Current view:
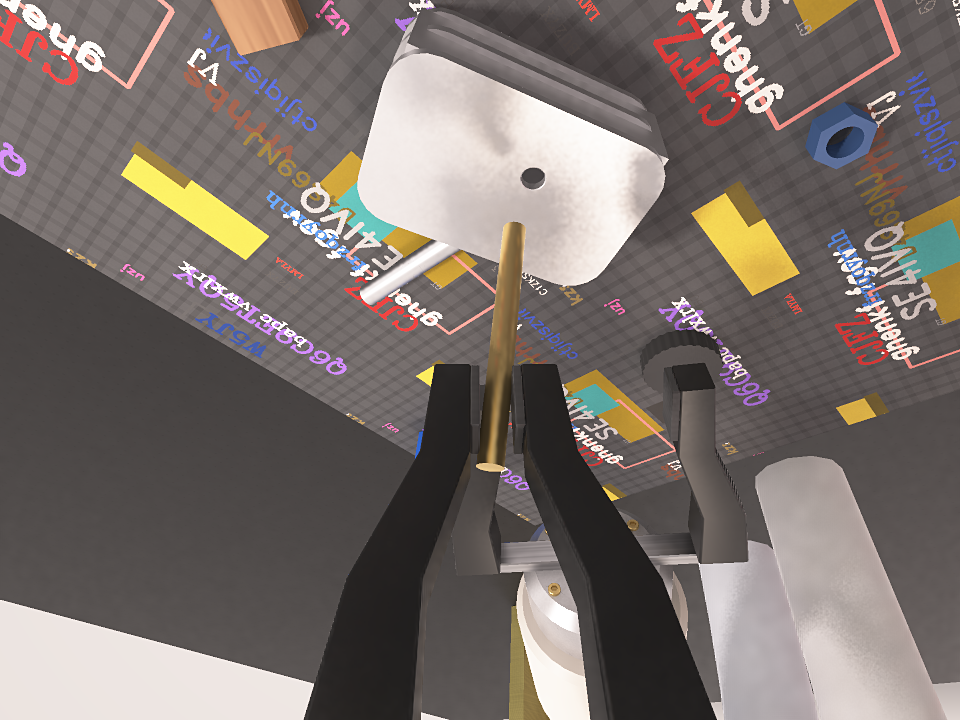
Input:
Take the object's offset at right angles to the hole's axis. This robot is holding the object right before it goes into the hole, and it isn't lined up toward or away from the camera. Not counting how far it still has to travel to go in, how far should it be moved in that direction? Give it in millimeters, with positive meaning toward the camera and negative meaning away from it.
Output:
+1 mm
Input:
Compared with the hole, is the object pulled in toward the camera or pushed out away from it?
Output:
Pushed out
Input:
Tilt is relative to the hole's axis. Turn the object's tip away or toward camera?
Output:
away
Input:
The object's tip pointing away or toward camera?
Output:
toward
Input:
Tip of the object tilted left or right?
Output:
Right
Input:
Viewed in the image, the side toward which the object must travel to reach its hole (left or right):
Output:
Right
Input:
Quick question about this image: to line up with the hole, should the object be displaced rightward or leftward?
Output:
It should be displaced rightward.
